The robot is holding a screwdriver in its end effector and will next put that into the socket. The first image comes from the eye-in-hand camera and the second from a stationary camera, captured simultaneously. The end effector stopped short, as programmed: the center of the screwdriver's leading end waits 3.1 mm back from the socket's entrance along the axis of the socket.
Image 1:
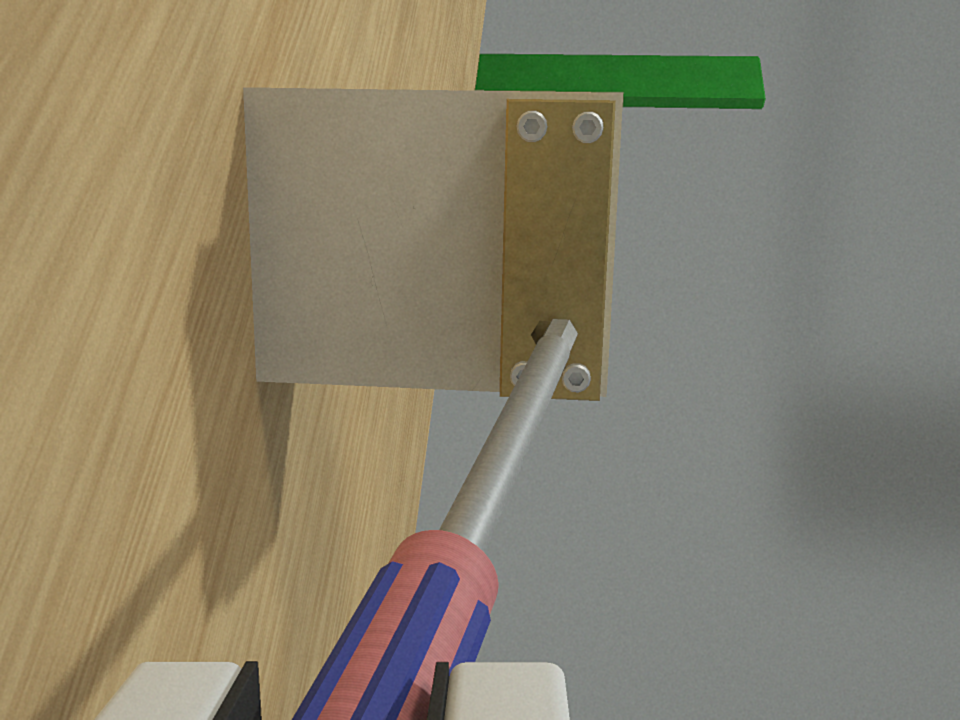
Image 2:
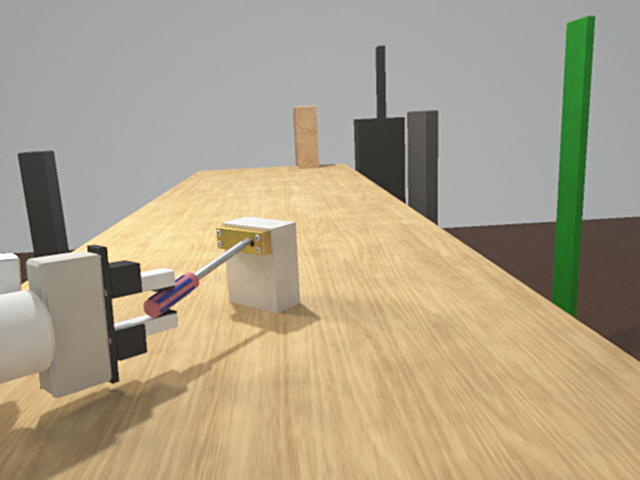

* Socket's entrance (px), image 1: (547, 335)
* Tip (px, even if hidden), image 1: (561, 331)
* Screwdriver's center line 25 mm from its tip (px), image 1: (537, 382)
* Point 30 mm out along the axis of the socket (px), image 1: (543, 370)
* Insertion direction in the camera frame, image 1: [0.10, -0.24, 0.97]
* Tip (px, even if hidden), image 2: (248, 241)
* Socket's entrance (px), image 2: (251, 243)
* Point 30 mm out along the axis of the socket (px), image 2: (228, 250)
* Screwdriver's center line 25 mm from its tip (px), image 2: (233, 251)
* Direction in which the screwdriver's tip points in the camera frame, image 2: [0.43, -0.38, 0.82]
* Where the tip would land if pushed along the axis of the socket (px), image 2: (250, 240)
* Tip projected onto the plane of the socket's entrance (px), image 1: (561, 328)

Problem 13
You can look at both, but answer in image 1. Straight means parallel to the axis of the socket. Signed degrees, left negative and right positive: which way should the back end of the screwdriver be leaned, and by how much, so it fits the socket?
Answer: +10°

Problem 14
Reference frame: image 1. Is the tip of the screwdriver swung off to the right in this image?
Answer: Yes.

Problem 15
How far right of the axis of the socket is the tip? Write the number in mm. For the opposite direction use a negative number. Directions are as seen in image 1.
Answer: 3

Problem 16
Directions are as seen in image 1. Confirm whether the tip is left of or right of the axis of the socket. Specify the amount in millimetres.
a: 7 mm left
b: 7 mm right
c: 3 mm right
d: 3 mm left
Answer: c

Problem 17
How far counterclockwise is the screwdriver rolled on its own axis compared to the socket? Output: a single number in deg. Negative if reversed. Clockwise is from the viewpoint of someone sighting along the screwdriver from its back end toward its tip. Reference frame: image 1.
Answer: 2

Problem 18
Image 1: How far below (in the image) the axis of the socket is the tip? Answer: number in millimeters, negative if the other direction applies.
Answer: -2

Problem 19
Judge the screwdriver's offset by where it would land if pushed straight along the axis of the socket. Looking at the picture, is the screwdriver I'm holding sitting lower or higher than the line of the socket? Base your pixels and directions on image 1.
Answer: higher

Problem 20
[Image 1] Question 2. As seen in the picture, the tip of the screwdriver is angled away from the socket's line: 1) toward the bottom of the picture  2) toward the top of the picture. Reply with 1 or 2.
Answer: 2

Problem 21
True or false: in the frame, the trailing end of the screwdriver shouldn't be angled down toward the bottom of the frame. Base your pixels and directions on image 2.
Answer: True

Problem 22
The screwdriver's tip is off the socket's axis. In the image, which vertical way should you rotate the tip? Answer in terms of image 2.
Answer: Down
